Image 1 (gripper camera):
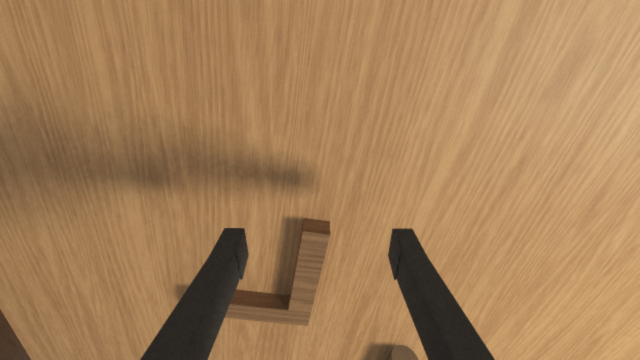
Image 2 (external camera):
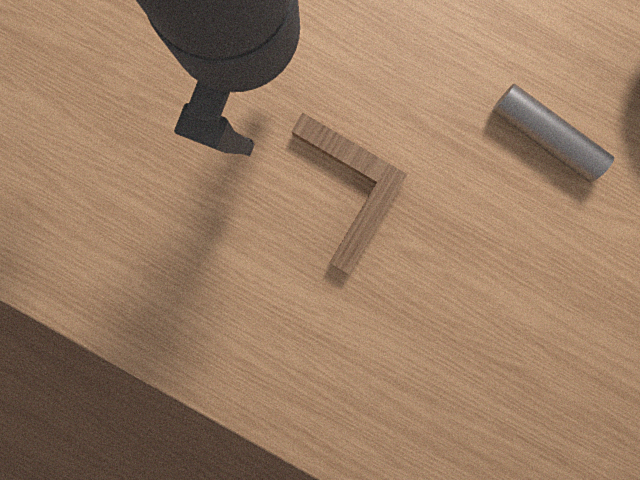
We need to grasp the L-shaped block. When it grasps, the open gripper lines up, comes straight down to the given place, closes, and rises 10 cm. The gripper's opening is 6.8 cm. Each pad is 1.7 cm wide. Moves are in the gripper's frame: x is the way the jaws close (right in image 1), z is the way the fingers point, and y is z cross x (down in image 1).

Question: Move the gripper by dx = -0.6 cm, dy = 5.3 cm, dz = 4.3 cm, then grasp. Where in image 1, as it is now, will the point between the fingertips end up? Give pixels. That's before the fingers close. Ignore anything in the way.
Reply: (310, 255)

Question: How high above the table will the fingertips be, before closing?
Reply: 0.5 cm

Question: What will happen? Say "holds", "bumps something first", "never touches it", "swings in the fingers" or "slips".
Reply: holds

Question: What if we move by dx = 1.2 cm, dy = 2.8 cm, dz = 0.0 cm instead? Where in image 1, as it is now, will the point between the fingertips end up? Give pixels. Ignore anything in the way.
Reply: (341, 281)

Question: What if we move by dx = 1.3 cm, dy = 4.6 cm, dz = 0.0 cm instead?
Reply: (342, 303)

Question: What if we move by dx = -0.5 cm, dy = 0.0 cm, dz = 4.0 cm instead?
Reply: (310, 193)
